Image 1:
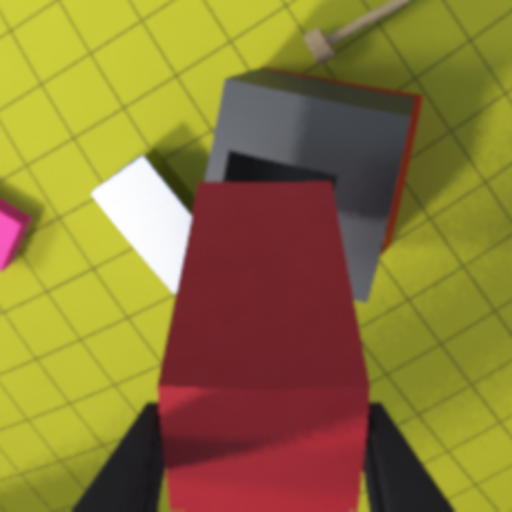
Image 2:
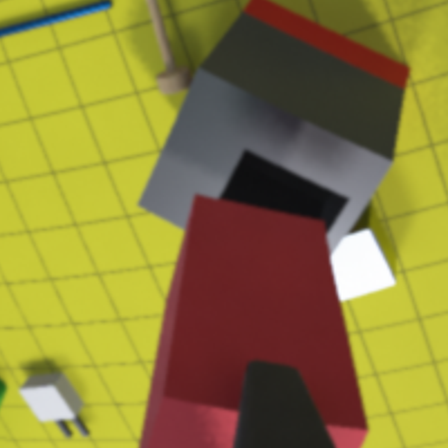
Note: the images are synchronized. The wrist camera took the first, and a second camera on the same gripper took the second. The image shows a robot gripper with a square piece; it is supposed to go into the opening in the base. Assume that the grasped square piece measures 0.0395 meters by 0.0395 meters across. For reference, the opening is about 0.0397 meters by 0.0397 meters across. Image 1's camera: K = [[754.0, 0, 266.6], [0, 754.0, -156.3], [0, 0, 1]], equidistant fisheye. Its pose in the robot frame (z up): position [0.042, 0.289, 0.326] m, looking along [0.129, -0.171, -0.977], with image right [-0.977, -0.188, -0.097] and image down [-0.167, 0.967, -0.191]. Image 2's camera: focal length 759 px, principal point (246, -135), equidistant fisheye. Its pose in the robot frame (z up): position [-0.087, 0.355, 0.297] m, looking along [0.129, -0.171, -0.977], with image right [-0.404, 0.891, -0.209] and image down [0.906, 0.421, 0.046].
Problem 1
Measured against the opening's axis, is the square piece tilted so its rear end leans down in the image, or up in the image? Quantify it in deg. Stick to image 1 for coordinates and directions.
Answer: down, 13°

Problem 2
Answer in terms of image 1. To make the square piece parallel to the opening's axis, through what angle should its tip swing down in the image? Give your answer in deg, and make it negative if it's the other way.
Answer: 13

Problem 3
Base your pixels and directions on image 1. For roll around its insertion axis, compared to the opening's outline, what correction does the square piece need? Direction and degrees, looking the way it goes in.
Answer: Clockwise 10°

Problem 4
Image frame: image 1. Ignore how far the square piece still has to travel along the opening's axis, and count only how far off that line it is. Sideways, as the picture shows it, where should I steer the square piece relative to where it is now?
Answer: Further left

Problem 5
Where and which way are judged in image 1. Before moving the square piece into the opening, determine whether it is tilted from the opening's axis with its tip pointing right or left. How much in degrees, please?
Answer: left, 13°

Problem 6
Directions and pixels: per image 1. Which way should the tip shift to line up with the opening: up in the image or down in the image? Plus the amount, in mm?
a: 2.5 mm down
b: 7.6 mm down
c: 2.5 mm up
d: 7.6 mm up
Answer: a
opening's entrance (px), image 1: (271, 214)
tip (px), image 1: (265, 238)
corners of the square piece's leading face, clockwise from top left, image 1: (198, 181), (331, 181), (327, 288), (202, 288)
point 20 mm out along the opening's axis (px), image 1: (258, 229)
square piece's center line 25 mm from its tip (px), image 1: (264, 280)
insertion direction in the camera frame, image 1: [0.22, 0.21, 0.95]
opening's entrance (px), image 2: (274, 213)
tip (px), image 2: (243, 262)
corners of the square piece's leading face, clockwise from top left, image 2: (194, 193), (323, 221), (288, 324), (166, 298)
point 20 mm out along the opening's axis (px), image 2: (260, 247)
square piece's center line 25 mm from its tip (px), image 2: (243, 305)
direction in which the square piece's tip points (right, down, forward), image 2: [0.00, 0.00, 1.00]
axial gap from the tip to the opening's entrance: 36.4 mm
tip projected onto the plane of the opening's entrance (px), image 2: (271, 198)
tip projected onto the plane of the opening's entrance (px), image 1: (288, 208)

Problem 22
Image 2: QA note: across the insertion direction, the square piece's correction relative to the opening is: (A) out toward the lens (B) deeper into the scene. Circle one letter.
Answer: B

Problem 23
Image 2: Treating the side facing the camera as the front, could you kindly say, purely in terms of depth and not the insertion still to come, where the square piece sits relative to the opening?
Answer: In front of it

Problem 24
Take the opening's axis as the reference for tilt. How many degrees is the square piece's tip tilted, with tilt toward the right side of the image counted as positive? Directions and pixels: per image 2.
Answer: -11°

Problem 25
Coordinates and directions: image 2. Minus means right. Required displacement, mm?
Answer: -3.0 mm

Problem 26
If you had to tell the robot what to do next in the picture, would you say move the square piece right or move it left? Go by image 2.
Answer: I'd say move it right.
